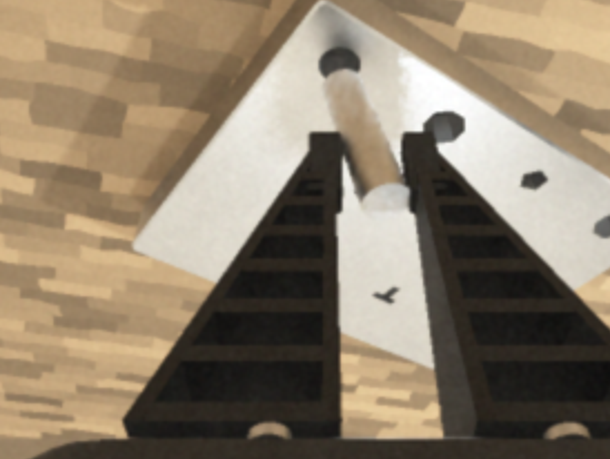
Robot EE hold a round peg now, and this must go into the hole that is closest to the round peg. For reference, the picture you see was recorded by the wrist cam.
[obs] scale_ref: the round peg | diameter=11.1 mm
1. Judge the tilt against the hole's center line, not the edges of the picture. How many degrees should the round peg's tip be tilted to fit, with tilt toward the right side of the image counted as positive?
12°
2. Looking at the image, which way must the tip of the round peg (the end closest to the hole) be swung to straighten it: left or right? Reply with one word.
right
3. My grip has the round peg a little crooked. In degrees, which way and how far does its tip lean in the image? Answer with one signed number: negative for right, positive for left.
12°
